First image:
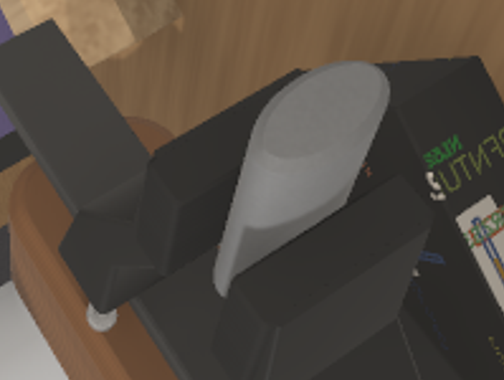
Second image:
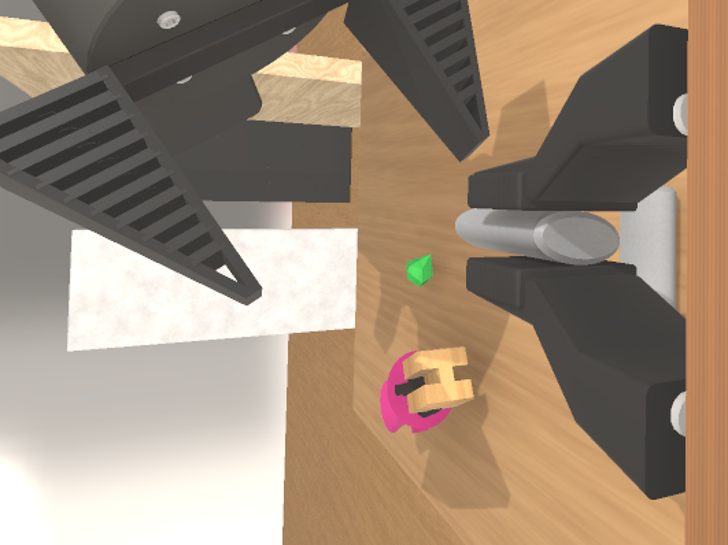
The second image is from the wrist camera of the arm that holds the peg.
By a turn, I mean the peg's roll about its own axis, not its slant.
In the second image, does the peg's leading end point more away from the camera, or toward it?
away
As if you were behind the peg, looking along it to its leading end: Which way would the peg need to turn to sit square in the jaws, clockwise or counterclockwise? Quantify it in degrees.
counterclockwise, 5°
